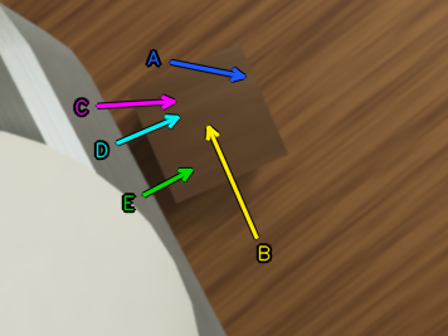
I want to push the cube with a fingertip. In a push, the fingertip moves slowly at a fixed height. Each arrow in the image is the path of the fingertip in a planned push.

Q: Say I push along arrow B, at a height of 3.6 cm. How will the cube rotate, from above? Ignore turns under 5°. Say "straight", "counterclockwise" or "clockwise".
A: straight
